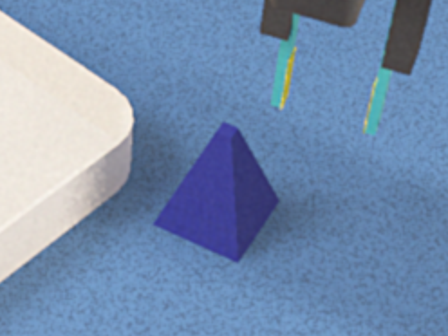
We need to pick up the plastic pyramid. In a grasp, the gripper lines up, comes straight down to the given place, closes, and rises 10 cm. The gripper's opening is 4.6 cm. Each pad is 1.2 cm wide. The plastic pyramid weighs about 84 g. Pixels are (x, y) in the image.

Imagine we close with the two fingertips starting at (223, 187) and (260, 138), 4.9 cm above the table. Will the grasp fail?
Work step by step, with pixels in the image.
Way in: clear.
The fingers overlap it by 2.2 cm from their tips.
Width at the pads: 2.3 cm
Once gripped, the pads press on it about 20° from head-on.
Weight: about 84 g
Center of mass: (219, 189), 0.9 cm horizontally from the middle of where it's gripped
The pads can hold that.
Answer: No.
